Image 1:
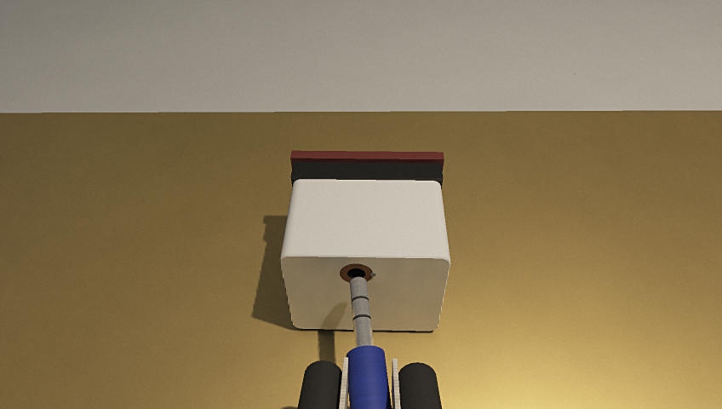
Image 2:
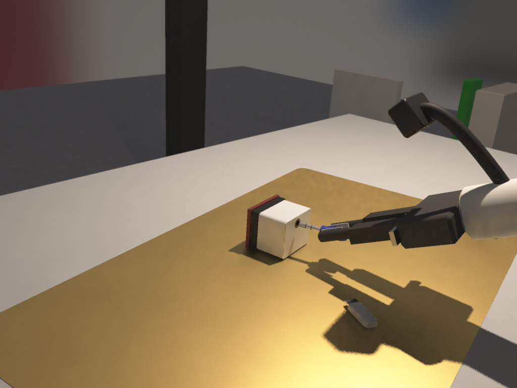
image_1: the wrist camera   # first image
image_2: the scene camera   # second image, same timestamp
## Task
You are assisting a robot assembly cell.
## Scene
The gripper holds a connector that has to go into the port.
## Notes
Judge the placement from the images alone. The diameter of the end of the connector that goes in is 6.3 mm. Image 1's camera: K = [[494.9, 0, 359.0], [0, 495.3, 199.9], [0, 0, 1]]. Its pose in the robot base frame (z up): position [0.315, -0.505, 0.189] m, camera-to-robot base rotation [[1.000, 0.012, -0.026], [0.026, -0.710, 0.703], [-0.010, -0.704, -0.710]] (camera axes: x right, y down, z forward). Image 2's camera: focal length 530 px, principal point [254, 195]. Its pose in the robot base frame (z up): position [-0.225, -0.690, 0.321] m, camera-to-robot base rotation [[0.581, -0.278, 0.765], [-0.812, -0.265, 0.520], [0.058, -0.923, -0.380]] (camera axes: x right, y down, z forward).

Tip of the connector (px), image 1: [357, 280]
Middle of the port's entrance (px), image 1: [356, 273]
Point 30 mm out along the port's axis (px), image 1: [353, 347]
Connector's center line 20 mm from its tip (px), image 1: [362, 328]
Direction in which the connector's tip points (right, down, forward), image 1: [-0.09, -0.71, 0.70]
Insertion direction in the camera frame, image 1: [0.03, -0.71, 0.70]
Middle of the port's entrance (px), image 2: [297, 223]
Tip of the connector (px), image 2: [299, 223]
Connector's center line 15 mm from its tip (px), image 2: [310, 227]
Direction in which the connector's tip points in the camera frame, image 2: [-0.87, -0.24, 0.43]
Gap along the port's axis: 0.003 m
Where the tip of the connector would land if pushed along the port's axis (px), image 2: [297, 223]
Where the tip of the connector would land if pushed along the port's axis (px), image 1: [358, 274]

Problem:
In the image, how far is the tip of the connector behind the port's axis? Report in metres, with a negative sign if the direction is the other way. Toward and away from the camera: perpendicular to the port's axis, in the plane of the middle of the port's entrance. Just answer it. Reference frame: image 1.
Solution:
0.000

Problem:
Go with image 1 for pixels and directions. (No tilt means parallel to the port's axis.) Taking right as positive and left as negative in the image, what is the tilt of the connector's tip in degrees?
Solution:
-6°

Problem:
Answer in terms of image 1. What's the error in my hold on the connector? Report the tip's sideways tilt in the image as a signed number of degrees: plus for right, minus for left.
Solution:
-6°
